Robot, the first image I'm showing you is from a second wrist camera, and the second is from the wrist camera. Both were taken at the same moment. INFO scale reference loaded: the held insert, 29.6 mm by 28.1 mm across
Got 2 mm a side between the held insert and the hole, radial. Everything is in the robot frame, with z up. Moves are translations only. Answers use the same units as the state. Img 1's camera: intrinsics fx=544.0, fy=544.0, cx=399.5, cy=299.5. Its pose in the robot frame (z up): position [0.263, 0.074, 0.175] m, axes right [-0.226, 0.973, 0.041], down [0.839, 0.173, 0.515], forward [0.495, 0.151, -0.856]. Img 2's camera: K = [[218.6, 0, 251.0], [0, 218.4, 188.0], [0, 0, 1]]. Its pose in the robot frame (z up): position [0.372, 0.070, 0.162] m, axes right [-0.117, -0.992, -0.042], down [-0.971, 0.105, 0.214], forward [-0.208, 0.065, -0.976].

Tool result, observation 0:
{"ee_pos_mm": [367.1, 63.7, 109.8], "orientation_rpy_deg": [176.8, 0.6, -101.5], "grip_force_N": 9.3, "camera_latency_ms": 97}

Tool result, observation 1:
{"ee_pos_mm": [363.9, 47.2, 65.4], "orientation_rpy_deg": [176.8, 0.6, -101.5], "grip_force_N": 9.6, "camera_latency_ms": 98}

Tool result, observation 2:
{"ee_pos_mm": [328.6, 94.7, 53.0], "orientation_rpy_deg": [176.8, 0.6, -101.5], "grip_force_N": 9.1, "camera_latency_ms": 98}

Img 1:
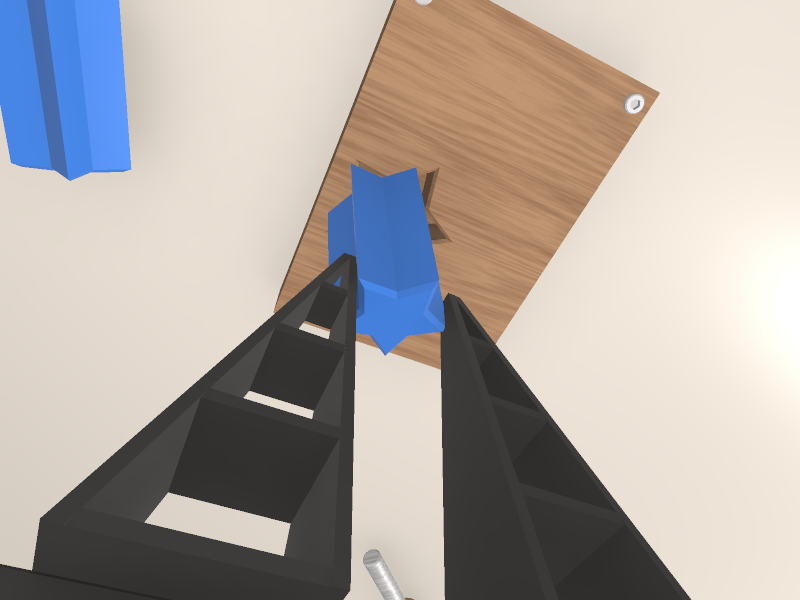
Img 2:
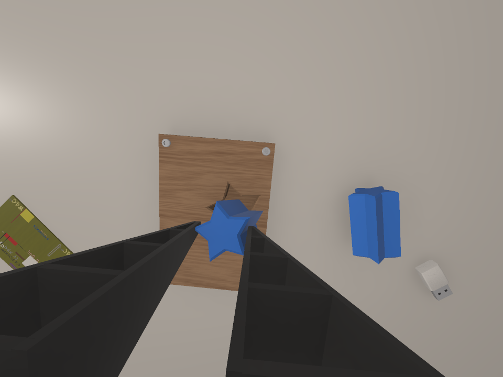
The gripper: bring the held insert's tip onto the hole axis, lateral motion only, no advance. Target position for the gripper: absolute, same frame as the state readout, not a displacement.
[335.5, 100.3, 53.0]
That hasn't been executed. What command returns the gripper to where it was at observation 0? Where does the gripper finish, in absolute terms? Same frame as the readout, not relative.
[367.1, 63.7, 109.8]
